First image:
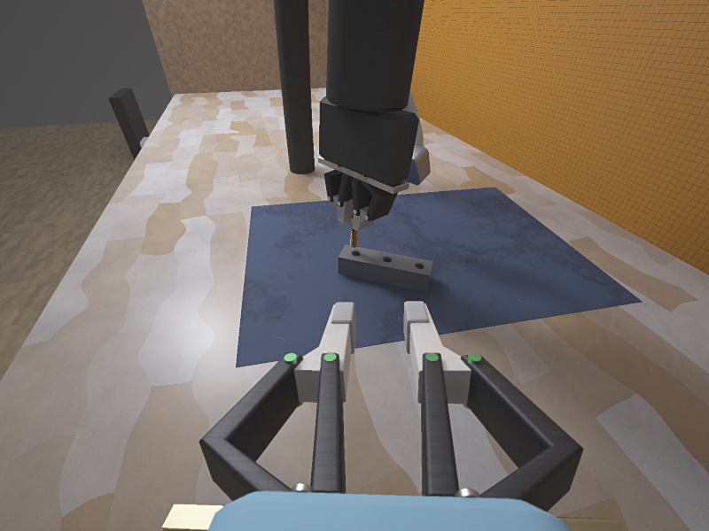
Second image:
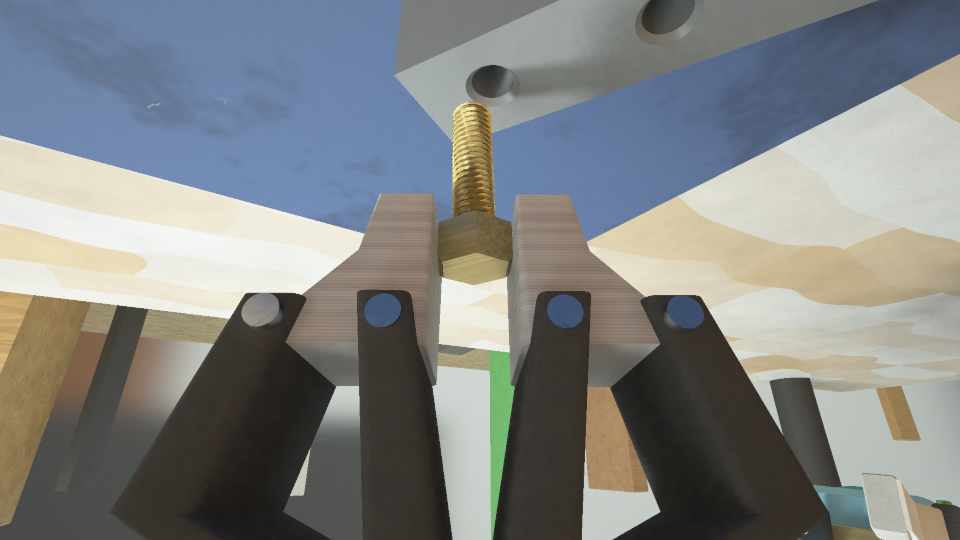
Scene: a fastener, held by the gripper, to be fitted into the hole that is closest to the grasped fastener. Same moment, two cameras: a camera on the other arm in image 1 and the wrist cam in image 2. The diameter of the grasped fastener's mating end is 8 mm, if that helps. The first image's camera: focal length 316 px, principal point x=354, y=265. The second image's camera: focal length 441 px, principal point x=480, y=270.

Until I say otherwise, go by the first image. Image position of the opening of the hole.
x=356, y=253
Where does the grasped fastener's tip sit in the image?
x=353, y=245
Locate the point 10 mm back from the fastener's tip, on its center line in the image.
x=354, y=238
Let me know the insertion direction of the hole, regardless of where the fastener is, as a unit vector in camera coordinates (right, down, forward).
[-0.02, 0.78, 0.62]
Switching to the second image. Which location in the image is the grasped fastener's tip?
x=471, y=115
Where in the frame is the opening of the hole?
x=492, y=86
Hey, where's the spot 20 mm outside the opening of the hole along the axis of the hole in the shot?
x=493, y=164
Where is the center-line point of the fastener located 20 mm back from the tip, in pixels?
x=473, y=195
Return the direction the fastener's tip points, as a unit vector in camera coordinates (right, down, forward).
[-0.02, -0.90, 0.44]
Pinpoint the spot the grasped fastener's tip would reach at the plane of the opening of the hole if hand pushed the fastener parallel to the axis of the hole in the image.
x=472, y=86
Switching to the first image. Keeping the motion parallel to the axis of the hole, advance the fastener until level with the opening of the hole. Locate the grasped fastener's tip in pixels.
x=353, y=251
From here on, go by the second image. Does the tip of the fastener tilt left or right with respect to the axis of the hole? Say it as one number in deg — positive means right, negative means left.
-1
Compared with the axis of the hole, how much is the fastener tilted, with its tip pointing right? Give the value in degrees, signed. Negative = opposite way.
-1
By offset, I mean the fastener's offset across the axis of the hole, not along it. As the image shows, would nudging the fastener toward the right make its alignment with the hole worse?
No
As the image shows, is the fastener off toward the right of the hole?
No
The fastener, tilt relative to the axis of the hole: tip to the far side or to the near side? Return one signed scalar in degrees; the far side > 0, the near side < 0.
3
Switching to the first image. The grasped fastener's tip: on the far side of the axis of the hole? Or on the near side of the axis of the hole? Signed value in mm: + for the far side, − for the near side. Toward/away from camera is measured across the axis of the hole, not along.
3.0
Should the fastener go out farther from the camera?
No
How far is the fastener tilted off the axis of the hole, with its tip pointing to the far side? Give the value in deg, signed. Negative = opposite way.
-1
